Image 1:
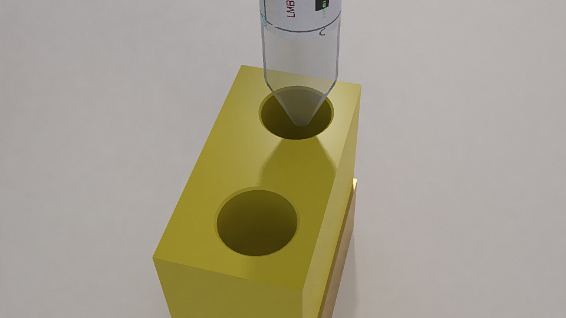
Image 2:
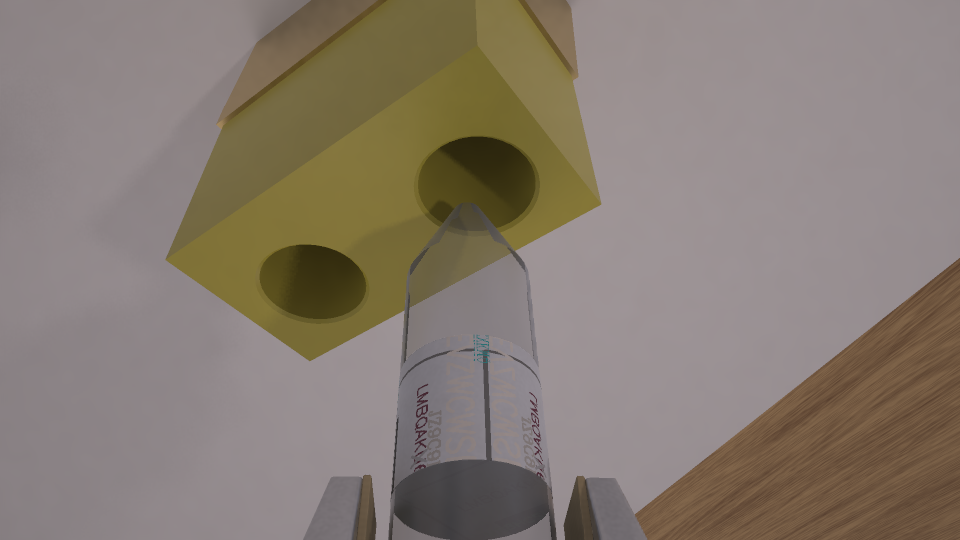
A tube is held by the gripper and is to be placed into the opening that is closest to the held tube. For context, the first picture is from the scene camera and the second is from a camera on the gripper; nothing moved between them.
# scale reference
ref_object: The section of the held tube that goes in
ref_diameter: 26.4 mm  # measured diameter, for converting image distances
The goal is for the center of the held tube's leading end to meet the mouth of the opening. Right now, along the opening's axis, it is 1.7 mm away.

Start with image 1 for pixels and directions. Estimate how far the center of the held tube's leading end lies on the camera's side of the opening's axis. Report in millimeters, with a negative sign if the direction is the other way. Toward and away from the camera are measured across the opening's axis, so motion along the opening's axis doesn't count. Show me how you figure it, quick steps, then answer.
Image 1: leading end at (301,120), opening at (296,111)
Image 2: leading end at (467,213), opening at (476,188)
Let g be the gap along the axis, d the offset away from image 1's camera, and s the offset to the right in image 1
s ≈ 1.9 mm
In image 1 it looks -3.2 mm out along the axis: 0.7 g + 0.71 d = -3.2
In image 2 it looks 5.7 mm out along the axis: 0.61 g - 0.6 d + 0.52 s = 5.7
Solving: g = 1.7 mm, d = -6.2 mm
So: 6.2
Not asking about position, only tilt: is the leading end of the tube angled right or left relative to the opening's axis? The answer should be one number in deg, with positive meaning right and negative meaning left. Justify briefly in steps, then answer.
Leading end at (301,120)
50 mm back along its center line: (300,14)
If it were straight, that would be at (300,14)
The difference has a component of 0.0 px left
At about 3.06 px/mm, that's 0.0 / 3.06 = 0.0 mm
Its tail end leans asin(0.0 / 50) = 0° that way
So: 0
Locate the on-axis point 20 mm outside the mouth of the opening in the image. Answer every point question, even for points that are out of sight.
(295,73)
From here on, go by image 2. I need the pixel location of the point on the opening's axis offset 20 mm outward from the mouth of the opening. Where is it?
(478,245)
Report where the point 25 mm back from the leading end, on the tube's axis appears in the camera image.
(468,287)
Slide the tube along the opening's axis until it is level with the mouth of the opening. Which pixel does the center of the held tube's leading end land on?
(466,208)
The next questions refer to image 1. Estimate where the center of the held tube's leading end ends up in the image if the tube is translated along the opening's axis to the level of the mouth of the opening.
(301,123)
